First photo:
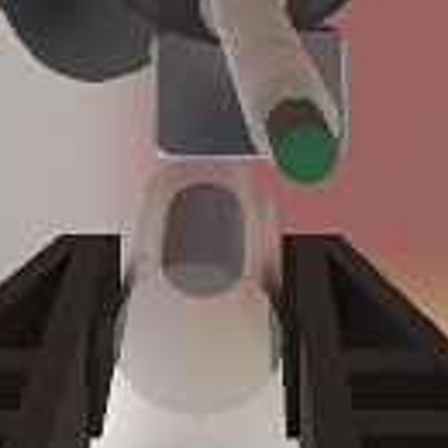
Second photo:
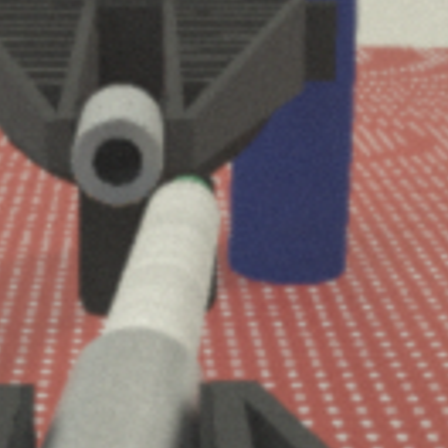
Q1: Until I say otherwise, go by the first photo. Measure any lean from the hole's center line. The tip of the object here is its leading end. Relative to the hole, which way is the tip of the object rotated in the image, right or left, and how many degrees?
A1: Right, 6 degrees

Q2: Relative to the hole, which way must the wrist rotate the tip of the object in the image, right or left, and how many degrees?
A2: Left, 6 degrees

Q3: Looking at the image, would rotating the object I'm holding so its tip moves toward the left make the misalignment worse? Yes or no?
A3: No

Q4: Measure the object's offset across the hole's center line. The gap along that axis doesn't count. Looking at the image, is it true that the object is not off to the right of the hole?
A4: No

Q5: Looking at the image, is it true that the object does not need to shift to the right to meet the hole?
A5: Yes

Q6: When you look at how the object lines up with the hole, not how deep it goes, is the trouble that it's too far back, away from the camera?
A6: No
